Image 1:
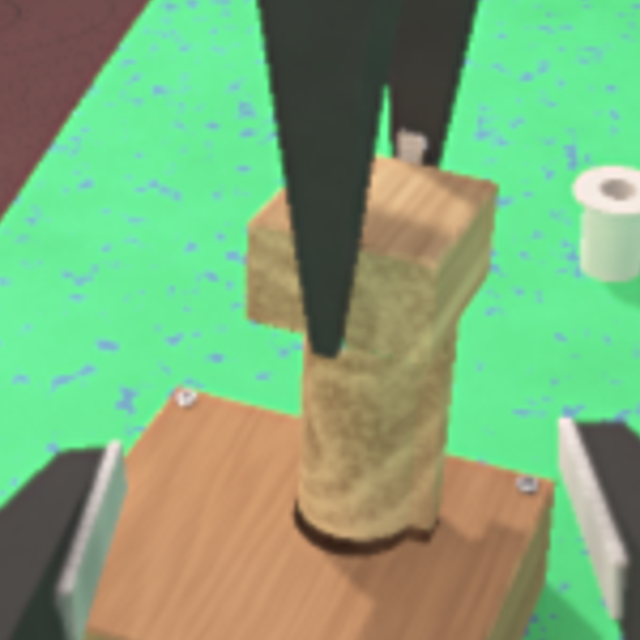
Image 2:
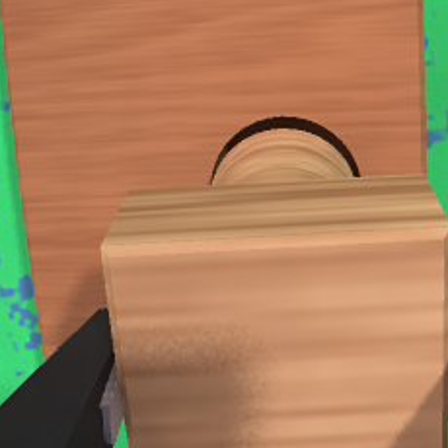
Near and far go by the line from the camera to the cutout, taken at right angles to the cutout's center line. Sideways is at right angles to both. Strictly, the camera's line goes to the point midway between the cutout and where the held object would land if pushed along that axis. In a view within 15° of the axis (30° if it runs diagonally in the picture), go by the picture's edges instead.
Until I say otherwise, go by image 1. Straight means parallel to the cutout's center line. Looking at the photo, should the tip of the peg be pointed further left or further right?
It should be pointed further right.
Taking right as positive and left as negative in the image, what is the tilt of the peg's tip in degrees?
-4°
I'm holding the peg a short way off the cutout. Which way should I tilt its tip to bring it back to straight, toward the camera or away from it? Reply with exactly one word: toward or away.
away
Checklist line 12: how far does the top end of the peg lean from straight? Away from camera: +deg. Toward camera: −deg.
5°
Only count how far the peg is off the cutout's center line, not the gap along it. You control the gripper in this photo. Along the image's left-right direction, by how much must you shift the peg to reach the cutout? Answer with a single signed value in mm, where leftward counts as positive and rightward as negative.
+1 mm
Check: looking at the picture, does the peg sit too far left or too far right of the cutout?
Too far right
